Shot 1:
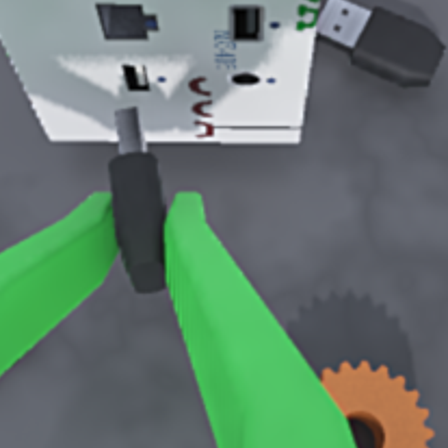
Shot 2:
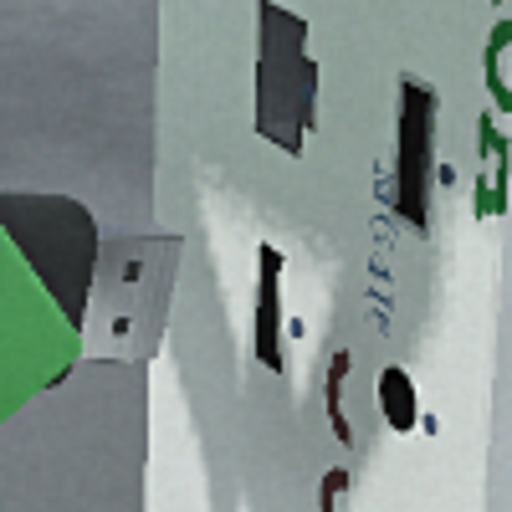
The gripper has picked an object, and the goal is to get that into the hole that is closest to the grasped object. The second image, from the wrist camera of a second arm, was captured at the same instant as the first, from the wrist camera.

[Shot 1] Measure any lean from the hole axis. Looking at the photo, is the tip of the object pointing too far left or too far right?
It's pointing too far left.

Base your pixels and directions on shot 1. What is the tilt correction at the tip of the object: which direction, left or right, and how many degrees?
Right, 8°

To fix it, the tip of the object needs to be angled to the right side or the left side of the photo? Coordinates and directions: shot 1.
It needs to be angled to the right side.

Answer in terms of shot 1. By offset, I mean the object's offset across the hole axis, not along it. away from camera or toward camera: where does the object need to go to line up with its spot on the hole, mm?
away from camera, 3.9 mm

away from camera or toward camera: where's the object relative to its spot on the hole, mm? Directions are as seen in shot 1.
toward camera, 3.9 mm

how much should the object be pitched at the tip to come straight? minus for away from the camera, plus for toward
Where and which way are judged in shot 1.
+15°

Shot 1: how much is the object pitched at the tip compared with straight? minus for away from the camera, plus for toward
-15°

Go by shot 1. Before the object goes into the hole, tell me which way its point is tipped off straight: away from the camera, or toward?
Away
